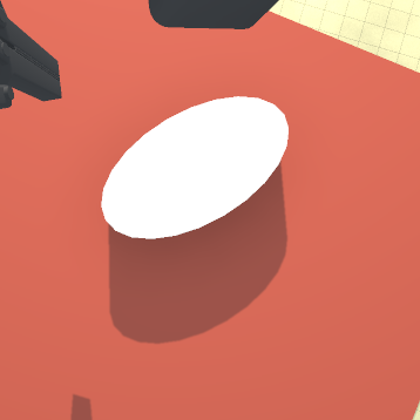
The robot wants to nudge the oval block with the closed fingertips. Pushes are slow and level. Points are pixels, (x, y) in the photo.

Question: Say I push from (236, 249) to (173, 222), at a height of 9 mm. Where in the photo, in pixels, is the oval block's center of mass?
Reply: (194, 170)

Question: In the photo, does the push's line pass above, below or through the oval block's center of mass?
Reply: Below it

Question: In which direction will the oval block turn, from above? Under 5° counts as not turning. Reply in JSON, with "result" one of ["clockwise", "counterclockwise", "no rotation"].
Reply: {"result": "clockwise"}
